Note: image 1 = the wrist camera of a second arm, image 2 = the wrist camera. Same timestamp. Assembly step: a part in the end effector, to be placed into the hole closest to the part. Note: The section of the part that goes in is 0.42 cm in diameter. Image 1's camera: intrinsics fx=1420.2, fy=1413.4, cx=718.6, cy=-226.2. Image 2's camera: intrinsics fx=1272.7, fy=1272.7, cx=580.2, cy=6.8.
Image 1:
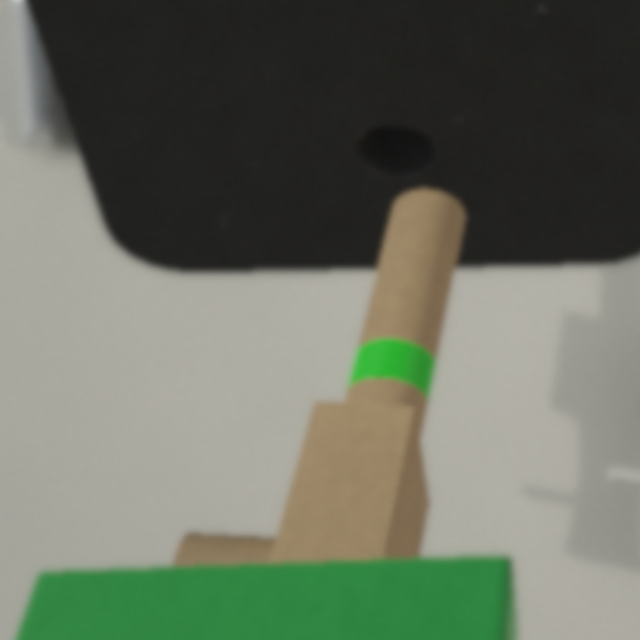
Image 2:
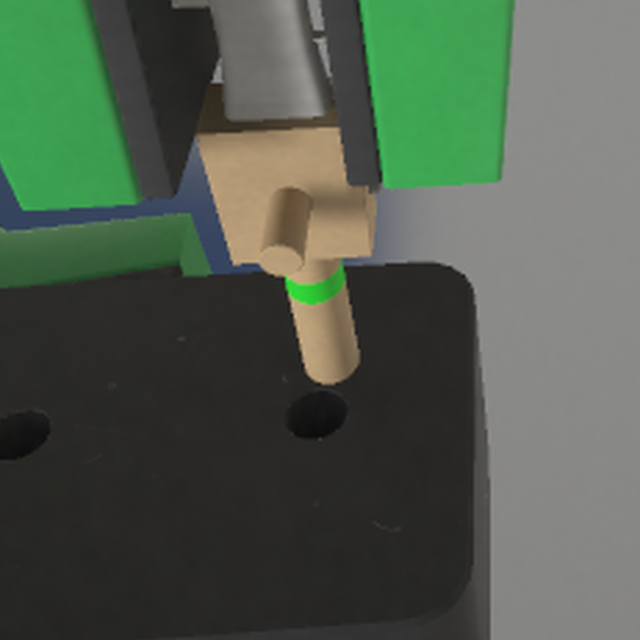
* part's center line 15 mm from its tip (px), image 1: (372, 462)
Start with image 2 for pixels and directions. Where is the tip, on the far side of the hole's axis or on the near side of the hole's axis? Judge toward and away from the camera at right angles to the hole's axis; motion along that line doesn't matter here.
far side
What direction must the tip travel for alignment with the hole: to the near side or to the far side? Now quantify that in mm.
near side, 1.9 mm
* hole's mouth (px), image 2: (316, 413)
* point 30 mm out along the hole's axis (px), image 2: (257, 106)
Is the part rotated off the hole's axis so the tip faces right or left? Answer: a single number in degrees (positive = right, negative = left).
1
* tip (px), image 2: (332, 362)
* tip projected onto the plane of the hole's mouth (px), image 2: (337, 389)
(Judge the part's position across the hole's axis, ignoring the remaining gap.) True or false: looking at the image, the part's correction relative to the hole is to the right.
False
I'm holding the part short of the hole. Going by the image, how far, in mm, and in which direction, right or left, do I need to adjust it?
1.9 mm, left
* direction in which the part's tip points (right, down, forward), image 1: [0.03, -0.60, 0.80]
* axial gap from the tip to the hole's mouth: 3.1 mm
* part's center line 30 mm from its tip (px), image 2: (273, 70)
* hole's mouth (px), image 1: (394, 153)
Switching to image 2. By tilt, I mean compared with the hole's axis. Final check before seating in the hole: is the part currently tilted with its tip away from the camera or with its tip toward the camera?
It is tilted with its tip 5° away from the camera.
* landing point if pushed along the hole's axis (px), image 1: (435, 167)
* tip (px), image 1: (429, 210)
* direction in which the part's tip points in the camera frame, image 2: [0.01, 0.80, 0.60]
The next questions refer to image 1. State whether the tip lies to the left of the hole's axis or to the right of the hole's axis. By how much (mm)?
right, 2.5 mm
